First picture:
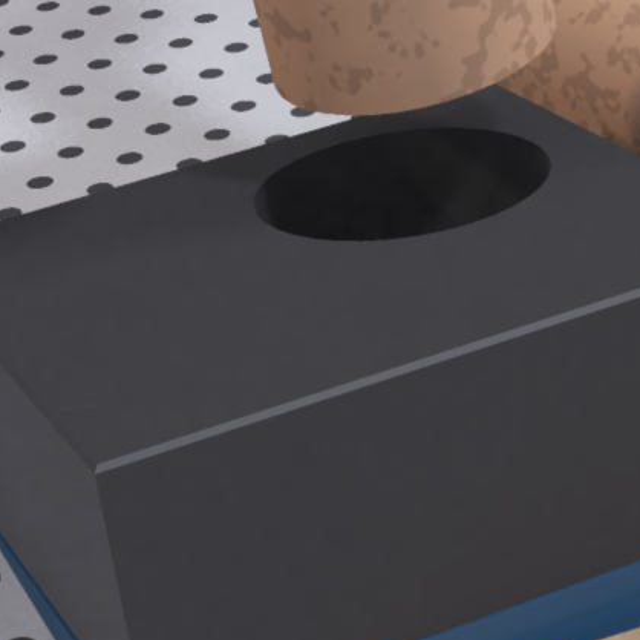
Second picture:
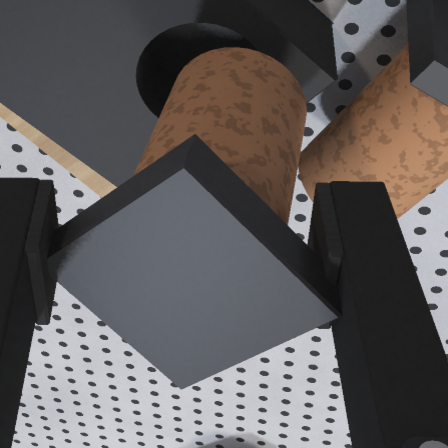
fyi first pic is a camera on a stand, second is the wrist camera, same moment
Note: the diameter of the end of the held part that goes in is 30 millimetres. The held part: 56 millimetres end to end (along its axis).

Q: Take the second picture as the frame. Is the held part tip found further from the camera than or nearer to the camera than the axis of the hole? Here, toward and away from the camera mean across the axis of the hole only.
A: Nearer
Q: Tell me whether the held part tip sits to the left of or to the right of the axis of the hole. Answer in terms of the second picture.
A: Right
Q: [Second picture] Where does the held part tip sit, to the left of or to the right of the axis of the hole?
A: Right
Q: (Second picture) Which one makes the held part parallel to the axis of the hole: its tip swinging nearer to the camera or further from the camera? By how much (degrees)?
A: Nearer, 1.5°
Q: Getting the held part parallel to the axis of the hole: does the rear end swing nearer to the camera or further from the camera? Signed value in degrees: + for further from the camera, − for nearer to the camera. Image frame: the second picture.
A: 1.5
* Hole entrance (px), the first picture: (401, 181)
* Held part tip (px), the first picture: (413, 48)
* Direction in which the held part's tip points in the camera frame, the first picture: [0.23, 0.82, 0.52]
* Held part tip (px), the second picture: (238, 107)
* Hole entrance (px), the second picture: (201, 80)
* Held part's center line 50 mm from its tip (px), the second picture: (190, 263)
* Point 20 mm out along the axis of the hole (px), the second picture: (193, 131)
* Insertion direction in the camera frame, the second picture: [0.11, -0.57, 0.81]
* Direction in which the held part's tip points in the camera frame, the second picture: [0.23, -0.53, 0.82]
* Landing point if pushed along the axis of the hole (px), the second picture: (240, 79)
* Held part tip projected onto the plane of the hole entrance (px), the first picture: (426, 149)
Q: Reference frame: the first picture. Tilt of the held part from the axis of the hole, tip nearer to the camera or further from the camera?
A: Further
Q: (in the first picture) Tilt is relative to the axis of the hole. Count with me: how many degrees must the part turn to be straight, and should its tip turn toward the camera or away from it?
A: 5.4 degrees, toward the camera.
